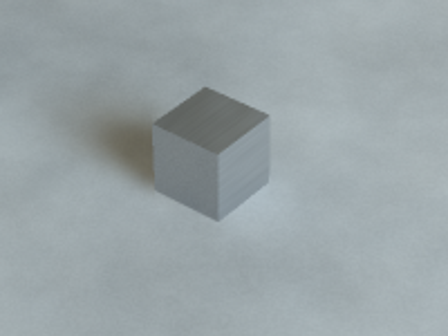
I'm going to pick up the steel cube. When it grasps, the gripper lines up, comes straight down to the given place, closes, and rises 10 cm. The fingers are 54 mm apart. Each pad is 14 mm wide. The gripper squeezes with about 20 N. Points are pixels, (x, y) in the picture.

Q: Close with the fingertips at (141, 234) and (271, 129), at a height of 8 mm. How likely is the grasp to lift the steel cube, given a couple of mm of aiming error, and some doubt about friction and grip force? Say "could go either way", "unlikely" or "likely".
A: likely
